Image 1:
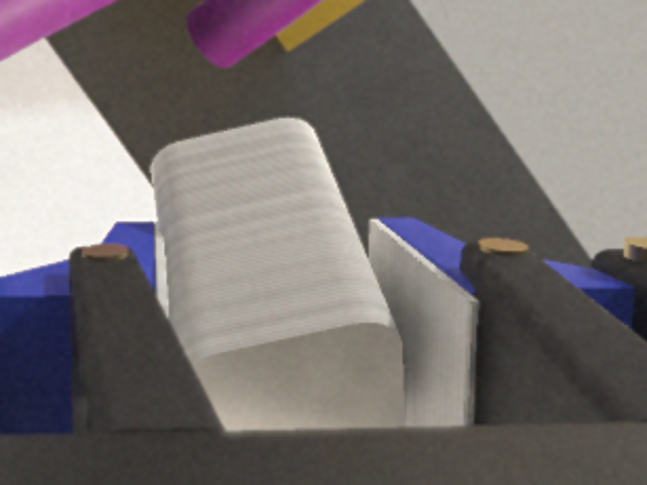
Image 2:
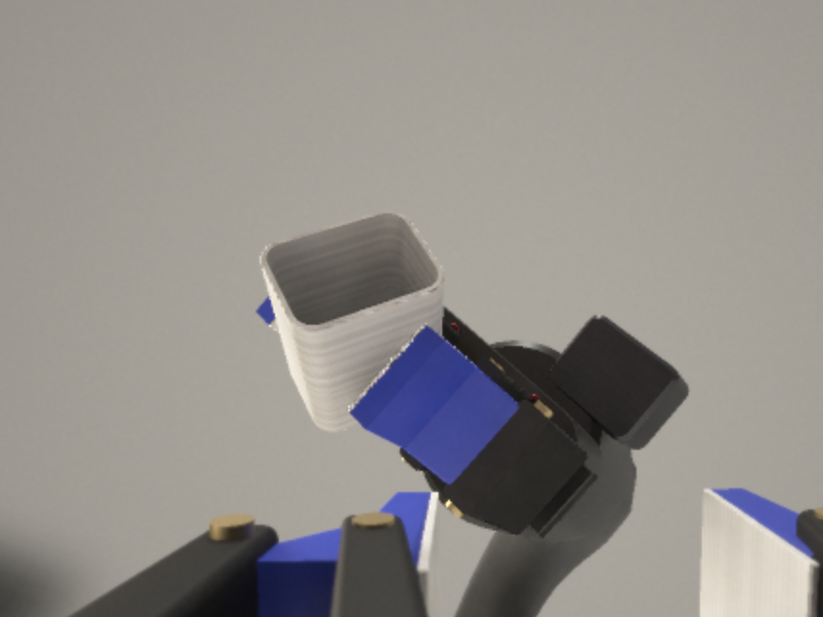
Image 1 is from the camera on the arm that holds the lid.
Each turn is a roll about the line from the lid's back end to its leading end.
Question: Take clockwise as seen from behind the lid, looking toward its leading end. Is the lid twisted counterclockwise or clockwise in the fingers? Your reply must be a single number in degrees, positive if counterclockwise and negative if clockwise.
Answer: +13

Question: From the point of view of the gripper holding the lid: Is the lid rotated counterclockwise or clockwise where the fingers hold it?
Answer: Counterclockwise

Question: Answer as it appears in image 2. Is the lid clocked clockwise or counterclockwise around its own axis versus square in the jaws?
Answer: Clockwise

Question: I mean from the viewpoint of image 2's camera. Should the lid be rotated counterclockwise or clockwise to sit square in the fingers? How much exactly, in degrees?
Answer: 13° counterclockwise
